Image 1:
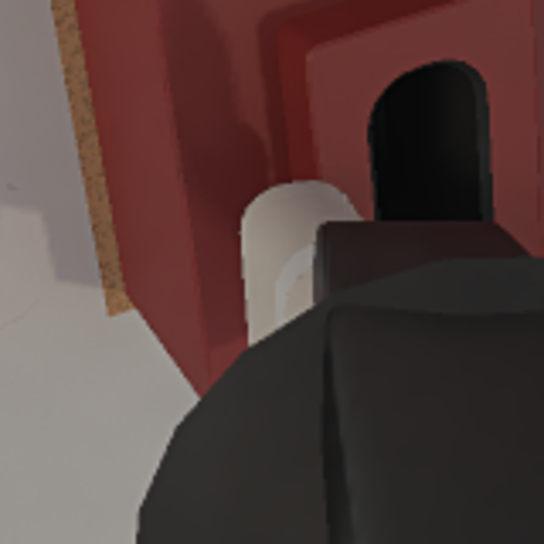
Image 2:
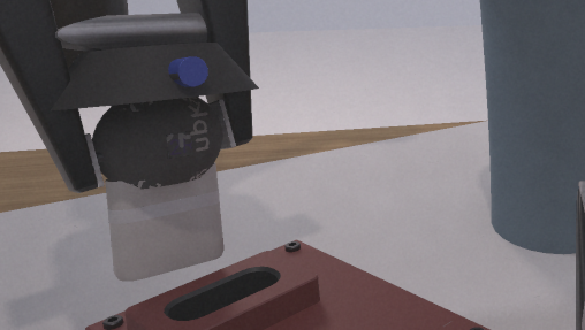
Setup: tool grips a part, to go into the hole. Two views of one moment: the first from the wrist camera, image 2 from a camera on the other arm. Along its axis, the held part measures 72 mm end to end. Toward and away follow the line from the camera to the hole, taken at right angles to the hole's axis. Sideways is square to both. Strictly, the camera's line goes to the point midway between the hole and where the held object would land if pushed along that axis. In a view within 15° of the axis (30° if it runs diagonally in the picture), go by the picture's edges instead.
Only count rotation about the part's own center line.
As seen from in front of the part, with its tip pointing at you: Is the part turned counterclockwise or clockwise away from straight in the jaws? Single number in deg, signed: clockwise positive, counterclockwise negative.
+6.8
